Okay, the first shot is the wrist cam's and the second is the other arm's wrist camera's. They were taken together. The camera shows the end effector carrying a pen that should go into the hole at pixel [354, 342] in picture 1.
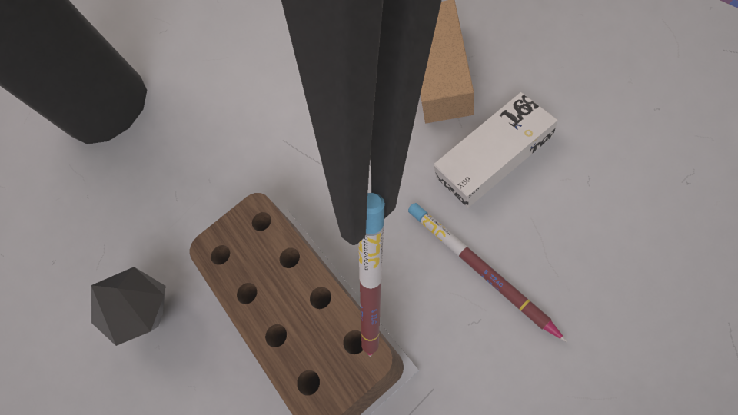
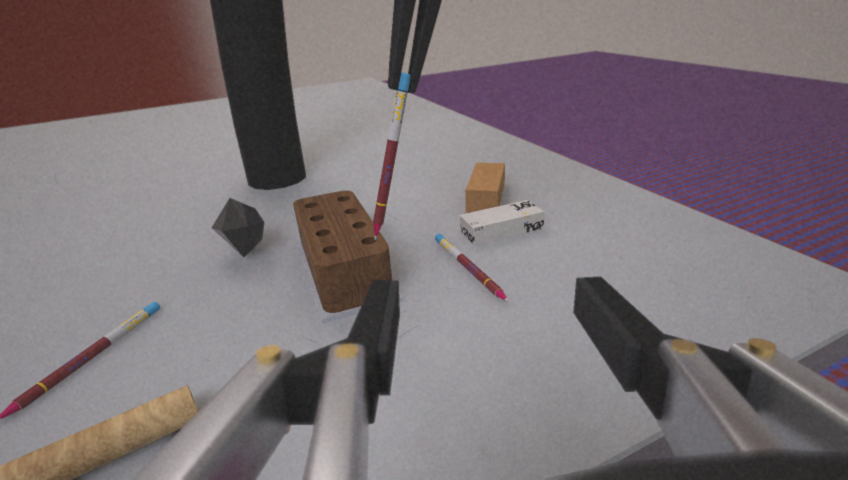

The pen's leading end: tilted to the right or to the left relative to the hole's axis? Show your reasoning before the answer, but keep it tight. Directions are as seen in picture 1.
Leading end at (370, 355)
50 mm back along its center line: (370, 304)
If it were straight, that would be at (342, 339)
The difference has a component of 26.4 px to the right
At about 2.76 px/mm, that's 26.4 / 2.76 = 9.6 mm
Its back end leans asin(9.6 / 50) = 11° that way, so its leading end points to the left
Answer: Left

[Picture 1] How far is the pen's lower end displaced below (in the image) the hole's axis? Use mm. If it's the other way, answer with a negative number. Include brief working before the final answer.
Leading end at (370, 355), hole at (354, 342)
Gap along the axis ≈ 5.6 mm
Pushed straight in, it lands at (372, 357)
Its miss has a component of 15.4 px toward the bottom of the picture
Scale that way ≈ 2.27 px/mm
Offset = 15.4 / 2.27 = 6.8 mm
Answer: 6.8

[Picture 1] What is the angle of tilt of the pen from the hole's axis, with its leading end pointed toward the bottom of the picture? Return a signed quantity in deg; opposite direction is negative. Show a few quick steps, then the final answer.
Leading end at (370, 355)
50 mm back along its center line: (370, 304)
If it were straight, that would be at (342, 339)
The difference has a component of 35.2 px toward the top of the picture
At about 2.86 px/mm, that's 35.2 / 2.86 = 12.3 mm
Its back end leans asin(12.3 / 50) = 14° that way, so its leading end points toward the bottom of the picture
Answer: 14
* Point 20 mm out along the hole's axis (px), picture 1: (344, 335)
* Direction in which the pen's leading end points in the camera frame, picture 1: [0.00, 0.62, 0.79]
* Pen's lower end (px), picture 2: (375, 239)
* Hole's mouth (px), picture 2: (368, 240)
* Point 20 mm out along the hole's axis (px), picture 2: (365, 215)
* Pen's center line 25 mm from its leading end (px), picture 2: (381, 204)
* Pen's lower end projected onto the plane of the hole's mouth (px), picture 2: (376, 246)

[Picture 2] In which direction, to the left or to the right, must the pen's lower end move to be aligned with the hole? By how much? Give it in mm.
4.4 mm left

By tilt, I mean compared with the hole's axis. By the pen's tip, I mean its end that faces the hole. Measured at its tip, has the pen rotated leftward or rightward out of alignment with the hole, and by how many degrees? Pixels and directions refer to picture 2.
Leftward, 16°
